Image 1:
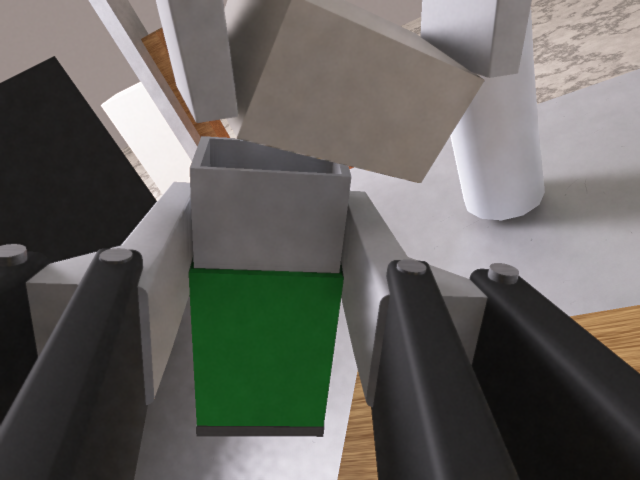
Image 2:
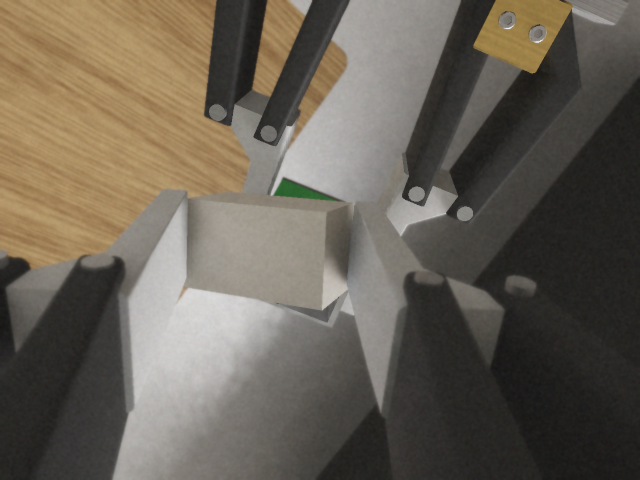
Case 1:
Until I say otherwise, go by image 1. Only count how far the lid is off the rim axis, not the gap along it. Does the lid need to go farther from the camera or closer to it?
Farther from the camera, by 17.2 mm.
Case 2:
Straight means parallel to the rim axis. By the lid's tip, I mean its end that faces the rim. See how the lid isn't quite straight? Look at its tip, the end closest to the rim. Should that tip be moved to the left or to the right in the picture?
Right
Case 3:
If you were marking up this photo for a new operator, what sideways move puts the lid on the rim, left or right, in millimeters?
Left, 7.7 mm
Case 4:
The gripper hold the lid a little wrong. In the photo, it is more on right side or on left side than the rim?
Right side
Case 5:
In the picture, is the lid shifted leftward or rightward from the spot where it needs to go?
It's shifted rightward.
